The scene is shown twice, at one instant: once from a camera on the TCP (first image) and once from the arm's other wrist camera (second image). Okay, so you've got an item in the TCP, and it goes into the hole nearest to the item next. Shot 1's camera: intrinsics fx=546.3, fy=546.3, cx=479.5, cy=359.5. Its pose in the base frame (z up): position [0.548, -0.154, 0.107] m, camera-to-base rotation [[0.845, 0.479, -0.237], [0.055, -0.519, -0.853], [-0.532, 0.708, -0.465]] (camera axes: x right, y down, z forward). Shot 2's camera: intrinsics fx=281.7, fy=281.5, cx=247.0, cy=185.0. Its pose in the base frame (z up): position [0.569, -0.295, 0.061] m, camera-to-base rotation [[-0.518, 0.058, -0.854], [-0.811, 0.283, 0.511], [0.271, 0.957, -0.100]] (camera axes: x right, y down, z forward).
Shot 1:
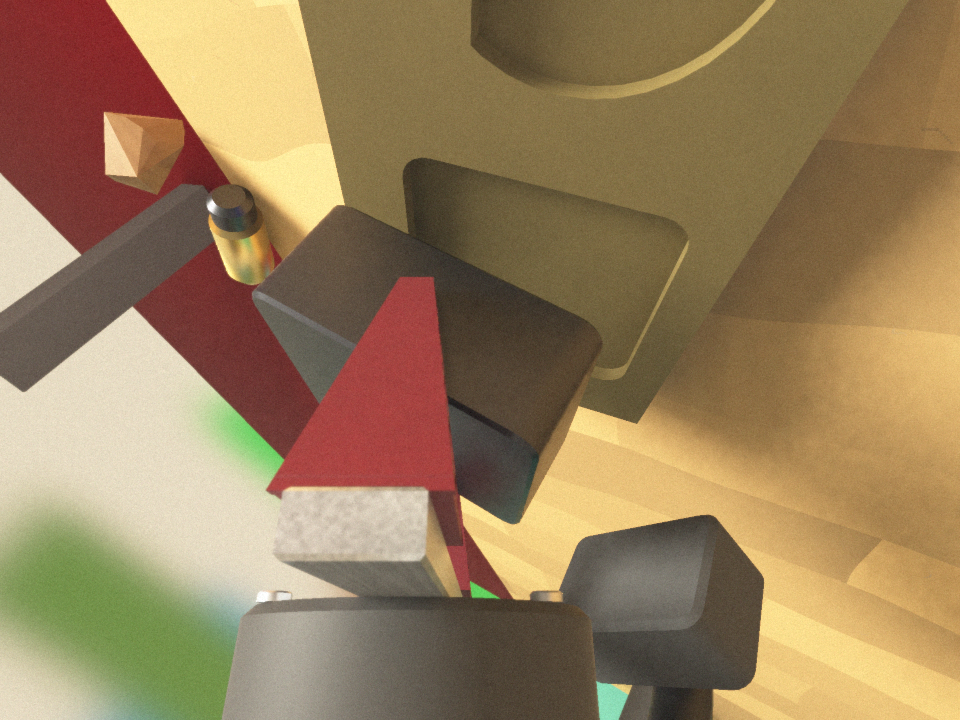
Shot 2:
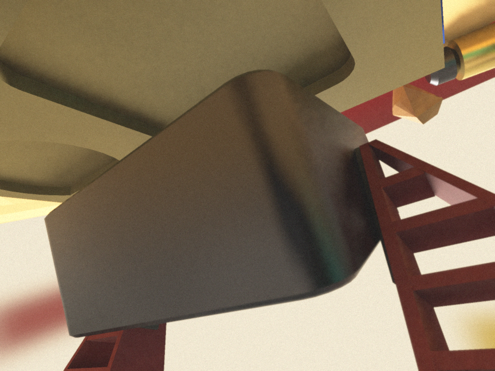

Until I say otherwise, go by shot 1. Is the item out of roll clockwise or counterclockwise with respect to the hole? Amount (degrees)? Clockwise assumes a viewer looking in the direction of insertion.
0°

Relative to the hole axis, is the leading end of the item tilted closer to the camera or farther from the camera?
Closer

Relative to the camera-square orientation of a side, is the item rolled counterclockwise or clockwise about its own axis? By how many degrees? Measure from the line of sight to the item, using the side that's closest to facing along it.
18° counterclockwise
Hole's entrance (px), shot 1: (527, 287)
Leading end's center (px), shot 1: (464, 338)
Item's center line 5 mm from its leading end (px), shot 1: (452, 355)
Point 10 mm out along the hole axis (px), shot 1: (515, 317)
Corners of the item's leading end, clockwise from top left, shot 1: (334, 198), (605, 328), (560, 442), (381, 344)
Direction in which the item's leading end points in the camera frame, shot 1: [0.51, -0.76, 0.40]
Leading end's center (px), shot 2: (223, 167)
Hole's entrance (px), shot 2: (194, 74)
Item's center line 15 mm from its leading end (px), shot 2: (242, 226)
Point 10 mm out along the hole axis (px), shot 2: (198, 111)
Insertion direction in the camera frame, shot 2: [-0.14, -0.95, 0.29]
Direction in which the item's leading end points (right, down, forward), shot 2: [-0.32, -0.93, 0.16]
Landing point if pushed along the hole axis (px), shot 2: (214, 94)
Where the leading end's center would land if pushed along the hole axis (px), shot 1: (492, 272)
